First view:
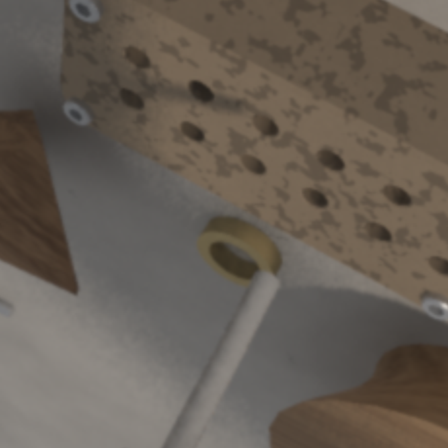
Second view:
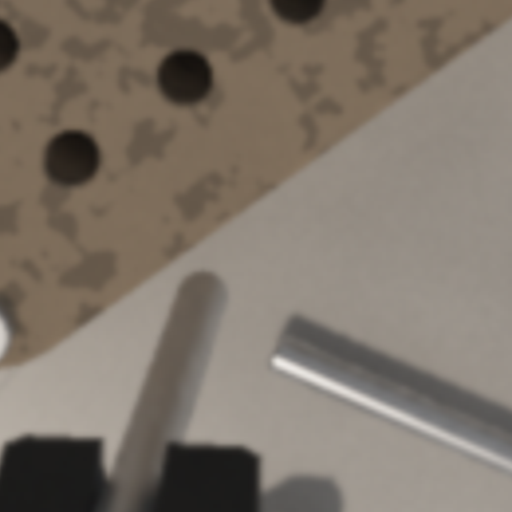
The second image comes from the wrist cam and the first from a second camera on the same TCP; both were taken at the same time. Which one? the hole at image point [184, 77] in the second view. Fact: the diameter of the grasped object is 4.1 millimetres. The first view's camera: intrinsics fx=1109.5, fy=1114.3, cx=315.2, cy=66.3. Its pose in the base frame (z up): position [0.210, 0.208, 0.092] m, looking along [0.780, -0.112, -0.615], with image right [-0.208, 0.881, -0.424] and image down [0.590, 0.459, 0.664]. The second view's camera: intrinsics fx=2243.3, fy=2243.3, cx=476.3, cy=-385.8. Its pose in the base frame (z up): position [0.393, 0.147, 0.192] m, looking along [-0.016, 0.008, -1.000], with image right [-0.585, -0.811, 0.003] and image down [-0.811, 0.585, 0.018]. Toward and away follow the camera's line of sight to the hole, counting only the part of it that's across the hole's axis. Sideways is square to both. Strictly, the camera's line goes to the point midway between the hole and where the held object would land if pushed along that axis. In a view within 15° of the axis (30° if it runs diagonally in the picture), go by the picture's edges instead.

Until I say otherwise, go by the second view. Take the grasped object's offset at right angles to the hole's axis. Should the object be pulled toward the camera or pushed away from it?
pulled

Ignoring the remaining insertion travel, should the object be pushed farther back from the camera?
No.

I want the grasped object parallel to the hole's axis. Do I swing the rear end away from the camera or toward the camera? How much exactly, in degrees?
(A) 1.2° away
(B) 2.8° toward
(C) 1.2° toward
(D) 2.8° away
B

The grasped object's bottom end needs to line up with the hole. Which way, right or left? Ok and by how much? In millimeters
Left, 9.2 mm

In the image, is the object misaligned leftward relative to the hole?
No

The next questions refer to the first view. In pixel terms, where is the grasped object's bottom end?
[268, 277]

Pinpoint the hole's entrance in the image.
[329, 161]

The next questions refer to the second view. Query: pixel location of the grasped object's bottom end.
[203, 294]

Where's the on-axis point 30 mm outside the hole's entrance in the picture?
[137, 161]

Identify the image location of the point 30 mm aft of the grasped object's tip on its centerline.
[146, 461]

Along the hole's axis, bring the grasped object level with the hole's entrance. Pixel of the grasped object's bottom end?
[243, 186]

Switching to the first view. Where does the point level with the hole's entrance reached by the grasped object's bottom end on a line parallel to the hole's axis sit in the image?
[353, 129]
